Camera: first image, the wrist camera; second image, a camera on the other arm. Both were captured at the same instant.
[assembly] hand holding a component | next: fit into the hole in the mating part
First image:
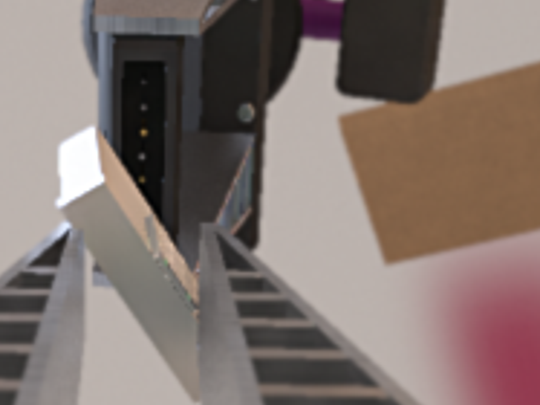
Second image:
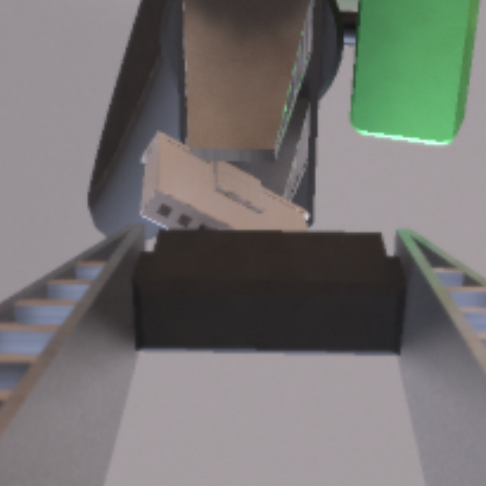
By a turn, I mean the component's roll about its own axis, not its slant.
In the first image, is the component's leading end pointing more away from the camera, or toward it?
Away

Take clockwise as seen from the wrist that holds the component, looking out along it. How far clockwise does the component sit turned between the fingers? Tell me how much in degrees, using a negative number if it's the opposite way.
-31
